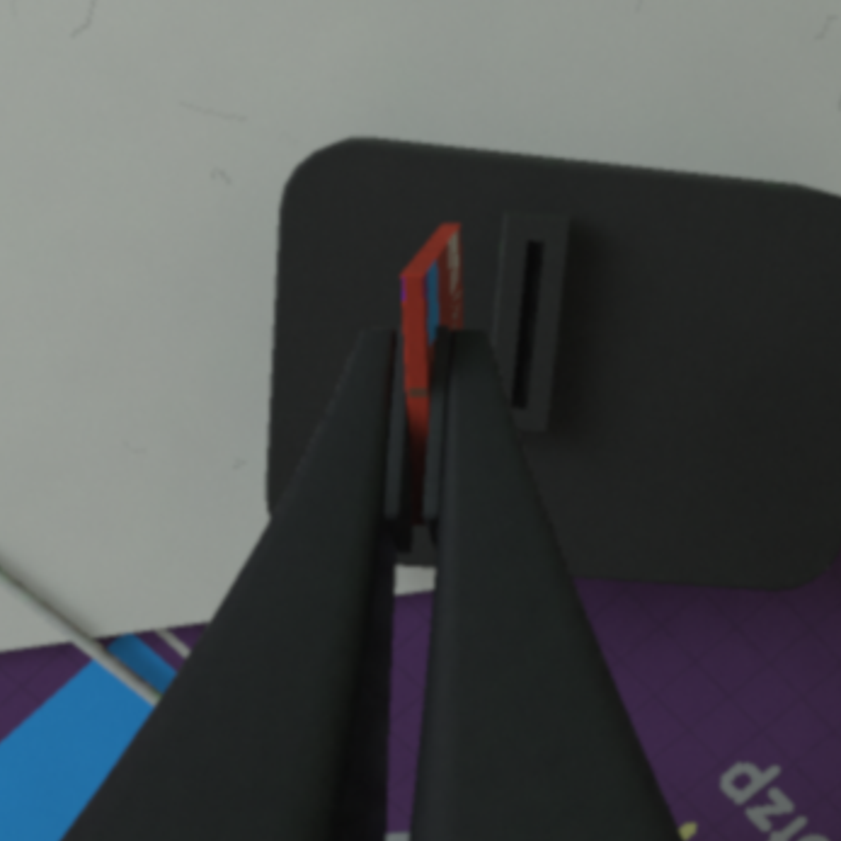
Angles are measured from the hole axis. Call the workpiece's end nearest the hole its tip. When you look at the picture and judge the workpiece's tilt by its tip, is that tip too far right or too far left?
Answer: The tip is too far right.
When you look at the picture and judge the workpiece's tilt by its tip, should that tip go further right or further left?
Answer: The tip should go further left.
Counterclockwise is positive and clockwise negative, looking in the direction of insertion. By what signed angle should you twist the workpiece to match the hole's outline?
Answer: -7°
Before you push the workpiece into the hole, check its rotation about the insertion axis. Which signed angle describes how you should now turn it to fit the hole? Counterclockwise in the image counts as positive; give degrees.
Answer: -7°
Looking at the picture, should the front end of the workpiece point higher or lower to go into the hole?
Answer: lower
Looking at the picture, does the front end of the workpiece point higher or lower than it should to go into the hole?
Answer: higher
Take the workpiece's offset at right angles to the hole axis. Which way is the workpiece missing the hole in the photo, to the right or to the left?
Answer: It's missing it to the left.
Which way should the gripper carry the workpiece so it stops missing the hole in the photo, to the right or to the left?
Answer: It should carry it to the right.
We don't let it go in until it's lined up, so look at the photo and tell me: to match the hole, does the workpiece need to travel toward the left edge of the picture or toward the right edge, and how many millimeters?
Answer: Toward the right edge, 10.0 mm
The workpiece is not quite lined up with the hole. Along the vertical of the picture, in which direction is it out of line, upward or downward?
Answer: Upward
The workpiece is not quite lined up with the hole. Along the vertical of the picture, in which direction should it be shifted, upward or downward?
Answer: Downward
